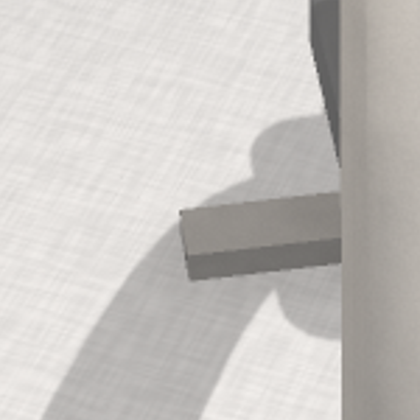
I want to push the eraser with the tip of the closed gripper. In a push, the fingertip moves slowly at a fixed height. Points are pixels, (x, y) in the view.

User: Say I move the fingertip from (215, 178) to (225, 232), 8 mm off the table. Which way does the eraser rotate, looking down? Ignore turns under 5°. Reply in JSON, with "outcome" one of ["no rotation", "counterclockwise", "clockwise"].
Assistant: {"outcome": "counterclockwise"}
